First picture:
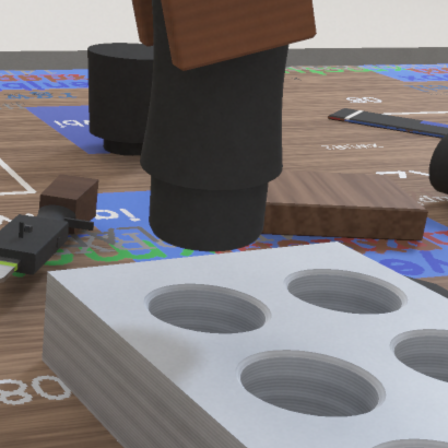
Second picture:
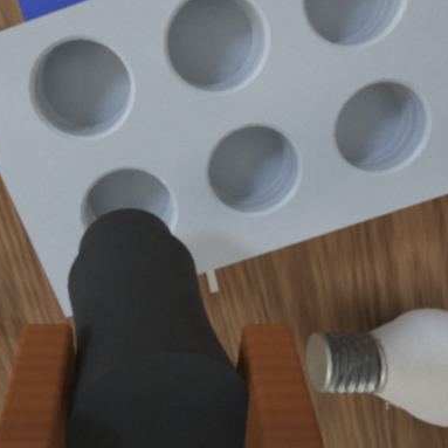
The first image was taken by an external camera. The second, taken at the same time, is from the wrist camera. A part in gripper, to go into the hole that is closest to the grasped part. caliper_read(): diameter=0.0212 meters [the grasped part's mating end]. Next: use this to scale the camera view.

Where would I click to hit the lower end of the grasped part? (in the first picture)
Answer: (205, 228)
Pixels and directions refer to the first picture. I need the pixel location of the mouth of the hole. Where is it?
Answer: (206, 307)
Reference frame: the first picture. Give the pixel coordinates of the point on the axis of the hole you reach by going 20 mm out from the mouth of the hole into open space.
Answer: (219, 208)
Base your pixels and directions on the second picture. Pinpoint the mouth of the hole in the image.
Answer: (129, 213)
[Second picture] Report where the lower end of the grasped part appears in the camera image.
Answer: (126, 249)
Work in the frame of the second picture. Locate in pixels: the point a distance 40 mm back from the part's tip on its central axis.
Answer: (153, 387)
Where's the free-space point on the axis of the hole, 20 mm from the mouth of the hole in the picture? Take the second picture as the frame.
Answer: (130, 249)
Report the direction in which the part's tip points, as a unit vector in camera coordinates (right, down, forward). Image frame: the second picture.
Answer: [-0.14, -0.36, 0.92]
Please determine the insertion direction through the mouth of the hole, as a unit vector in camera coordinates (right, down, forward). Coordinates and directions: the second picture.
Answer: [-0.05, -0.30, 0.95]
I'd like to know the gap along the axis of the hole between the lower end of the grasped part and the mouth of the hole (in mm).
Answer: 15.8 mm
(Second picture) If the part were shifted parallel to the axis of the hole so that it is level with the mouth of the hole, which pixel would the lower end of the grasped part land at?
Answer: (126, 220)
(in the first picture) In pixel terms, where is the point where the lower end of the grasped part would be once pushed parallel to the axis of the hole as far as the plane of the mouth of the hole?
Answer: (195, 305)
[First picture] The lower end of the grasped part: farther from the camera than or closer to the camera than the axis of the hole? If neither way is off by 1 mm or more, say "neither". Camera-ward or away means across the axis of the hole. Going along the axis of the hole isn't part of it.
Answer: neither
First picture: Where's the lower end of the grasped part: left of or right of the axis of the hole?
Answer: Left
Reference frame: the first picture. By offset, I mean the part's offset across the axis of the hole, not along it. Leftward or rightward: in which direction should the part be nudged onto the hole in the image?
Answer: Rightward
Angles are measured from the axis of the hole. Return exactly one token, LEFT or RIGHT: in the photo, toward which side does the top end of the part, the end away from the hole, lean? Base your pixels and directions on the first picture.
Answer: LEFT
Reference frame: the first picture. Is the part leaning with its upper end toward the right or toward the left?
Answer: Its upper end is leaning toward the left.
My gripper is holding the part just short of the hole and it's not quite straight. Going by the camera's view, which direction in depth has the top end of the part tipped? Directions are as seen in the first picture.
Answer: Toward the camera
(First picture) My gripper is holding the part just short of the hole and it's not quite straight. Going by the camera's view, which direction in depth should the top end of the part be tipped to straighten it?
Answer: Away from the camera
